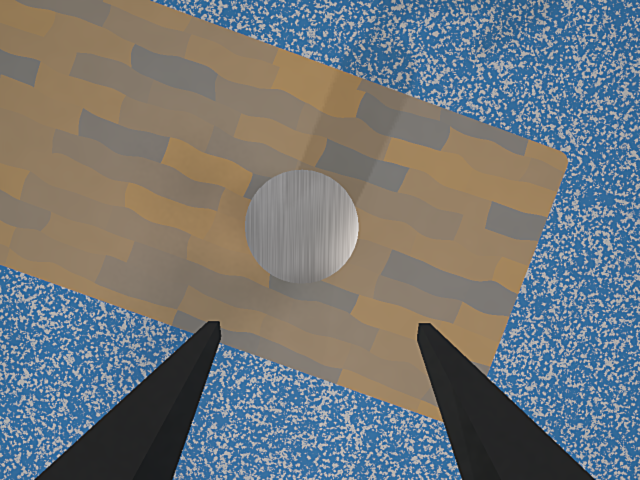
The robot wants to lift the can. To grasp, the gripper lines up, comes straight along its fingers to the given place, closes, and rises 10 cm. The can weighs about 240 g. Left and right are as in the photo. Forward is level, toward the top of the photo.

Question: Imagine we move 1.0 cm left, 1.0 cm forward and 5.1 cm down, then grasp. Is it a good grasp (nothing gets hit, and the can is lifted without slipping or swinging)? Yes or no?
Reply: No

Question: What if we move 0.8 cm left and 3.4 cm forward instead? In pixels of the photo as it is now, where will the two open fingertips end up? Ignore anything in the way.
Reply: [194, 227] and [394, 229]

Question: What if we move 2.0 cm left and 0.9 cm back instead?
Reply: [160, 353] and [357, 355]

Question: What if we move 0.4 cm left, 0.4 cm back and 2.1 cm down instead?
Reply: [224, 324] and [392, 326]

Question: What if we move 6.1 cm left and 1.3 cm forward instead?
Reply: [37, 288] and [235, 290]
